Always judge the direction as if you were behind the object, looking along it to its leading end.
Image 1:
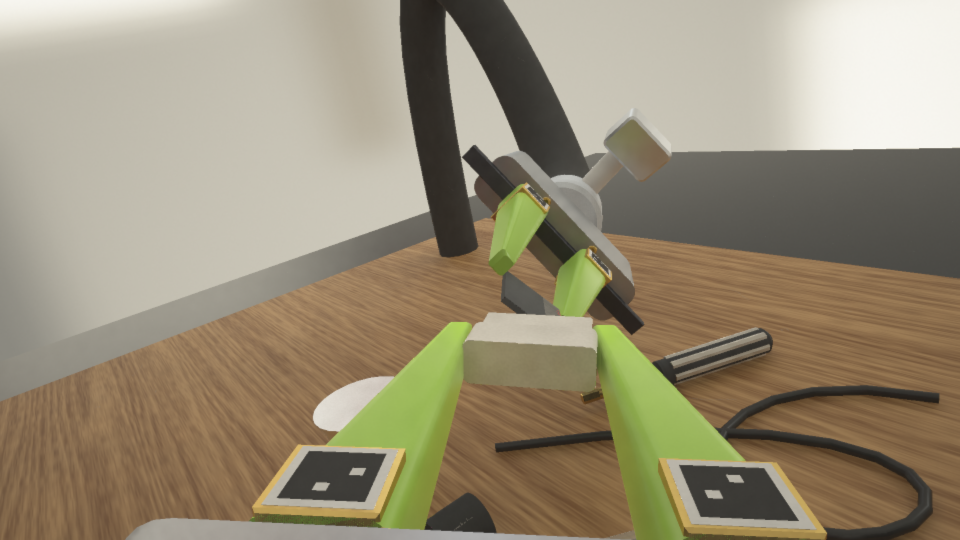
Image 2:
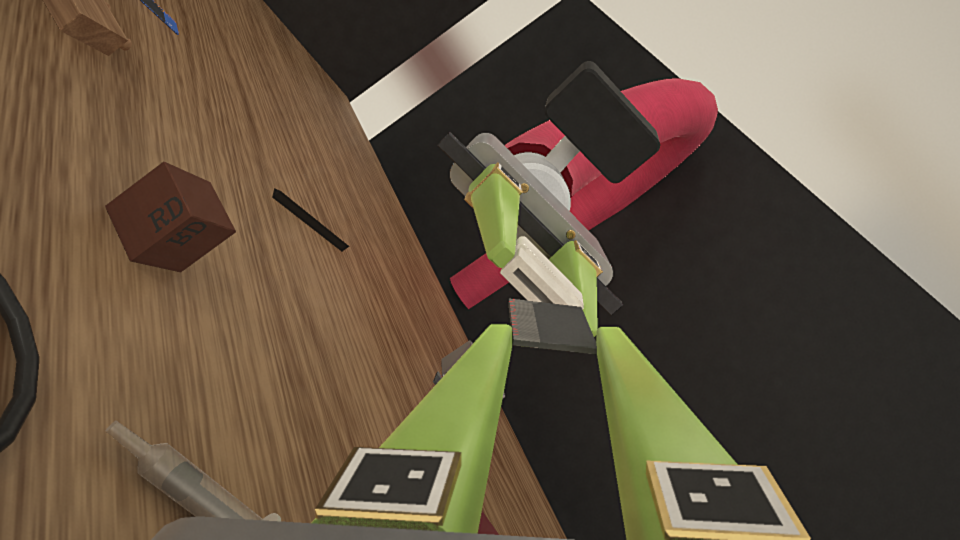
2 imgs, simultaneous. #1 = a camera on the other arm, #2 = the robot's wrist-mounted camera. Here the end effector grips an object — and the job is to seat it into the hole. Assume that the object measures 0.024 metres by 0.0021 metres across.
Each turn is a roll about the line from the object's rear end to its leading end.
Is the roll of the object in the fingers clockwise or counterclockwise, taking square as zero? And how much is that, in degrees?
8.3° clockwise
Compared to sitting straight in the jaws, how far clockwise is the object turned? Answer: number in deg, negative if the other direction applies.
8.3
